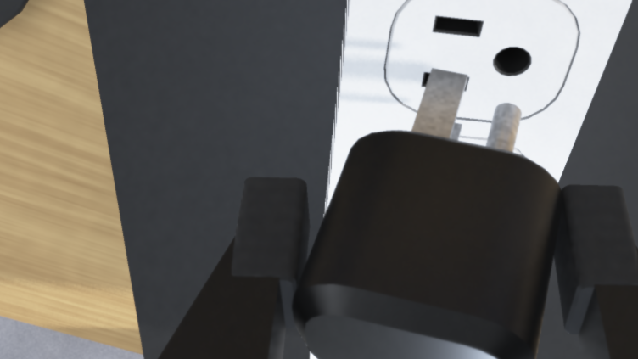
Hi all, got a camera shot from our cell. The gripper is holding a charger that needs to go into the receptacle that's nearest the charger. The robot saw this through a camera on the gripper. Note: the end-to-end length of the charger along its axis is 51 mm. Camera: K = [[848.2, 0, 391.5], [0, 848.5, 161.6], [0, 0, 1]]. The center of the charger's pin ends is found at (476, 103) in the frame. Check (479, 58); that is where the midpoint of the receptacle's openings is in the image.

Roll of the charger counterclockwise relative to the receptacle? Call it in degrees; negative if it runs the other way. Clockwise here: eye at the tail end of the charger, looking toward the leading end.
6

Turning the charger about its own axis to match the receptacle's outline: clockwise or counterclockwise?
clockwise

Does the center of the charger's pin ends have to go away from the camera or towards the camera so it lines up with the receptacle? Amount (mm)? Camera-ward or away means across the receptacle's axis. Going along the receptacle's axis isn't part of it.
5.1 mm towards

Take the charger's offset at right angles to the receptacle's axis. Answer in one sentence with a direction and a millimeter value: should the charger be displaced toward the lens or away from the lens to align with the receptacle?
It should be displaced 5.1 mm toward the lens.

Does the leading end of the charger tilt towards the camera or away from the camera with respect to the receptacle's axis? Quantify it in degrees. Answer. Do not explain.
2° towards
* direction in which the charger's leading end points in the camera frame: [0.26, -0.75, 0.61]
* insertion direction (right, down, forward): [0.01, -0.73, 0.68]
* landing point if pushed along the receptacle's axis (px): (474, 80)
